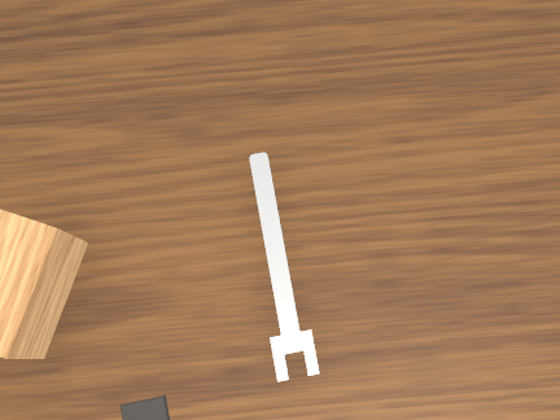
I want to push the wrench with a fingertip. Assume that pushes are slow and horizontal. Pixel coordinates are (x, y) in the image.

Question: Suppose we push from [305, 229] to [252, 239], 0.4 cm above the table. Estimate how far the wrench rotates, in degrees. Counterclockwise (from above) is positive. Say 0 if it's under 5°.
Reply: 18
